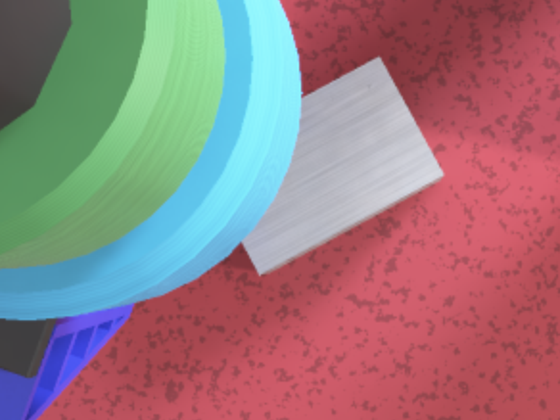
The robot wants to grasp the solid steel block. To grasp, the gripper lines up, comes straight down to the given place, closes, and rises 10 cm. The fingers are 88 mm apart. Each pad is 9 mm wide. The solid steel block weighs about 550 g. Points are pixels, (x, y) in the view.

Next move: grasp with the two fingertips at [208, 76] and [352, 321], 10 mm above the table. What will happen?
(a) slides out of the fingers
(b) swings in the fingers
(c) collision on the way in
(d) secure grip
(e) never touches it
d
